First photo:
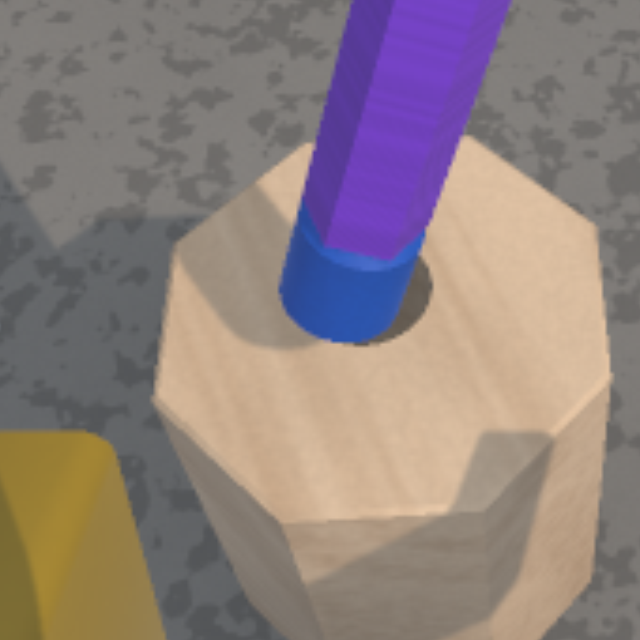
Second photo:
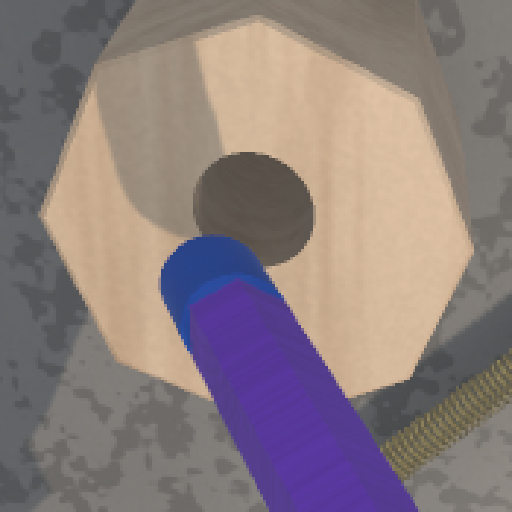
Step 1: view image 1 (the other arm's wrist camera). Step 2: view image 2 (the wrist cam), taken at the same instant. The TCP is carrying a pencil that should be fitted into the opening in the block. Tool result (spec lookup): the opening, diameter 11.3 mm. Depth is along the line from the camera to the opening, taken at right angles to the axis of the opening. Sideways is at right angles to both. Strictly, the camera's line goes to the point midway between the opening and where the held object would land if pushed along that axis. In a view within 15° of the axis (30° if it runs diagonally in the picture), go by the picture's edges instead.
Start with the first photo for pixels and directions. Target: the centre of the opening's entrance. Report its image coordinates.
(366, 288)
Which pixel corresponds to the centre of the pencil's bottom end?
(337, 300)
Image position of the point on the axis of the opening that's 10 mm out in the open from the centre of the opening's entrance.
(354, 221)
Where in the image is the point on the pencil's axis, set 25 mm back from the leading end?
(407, 76)
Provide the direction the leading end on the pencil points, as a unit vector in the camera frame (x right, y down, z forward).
[-0.31, 0.66, 0.69]
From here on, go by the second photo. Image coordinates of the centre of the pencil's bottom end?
(210, 280)
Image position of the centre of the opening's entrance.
(254, 211)
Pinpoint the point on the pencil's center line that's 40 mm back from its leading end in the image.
(330, 489)
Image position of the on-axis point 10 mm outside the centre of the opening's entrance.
(245, 247)
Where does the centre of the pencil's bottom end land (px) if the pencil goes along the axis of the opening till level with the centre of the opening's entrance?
(217, 253)
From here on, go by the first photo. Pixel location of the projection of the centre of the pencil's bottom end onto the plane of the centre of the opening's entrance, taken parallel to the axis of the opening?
(347, 345)
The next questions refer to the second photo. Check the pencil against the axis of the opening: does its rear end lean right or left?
right
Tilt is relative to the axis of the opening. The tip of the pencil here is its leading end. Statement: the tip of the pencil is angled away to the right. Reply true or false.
false
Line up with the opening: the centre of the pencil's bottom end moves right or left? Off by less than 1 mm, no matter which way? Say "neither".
right
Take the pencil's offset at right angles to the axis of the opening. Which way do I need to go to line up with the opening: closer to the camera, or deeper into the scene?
Closer to the camera.
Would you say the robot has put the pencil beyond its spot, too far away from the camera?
Yes
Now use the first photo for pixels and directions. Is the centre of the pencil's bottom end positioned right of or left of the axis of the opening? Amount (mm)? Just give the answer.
left, 2.5 mm
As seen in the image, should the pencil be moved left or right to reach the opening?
Right
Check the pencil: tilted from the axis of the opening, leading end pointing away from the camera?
no
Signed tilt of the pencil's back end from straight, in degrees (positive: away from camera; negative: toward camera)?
+2°
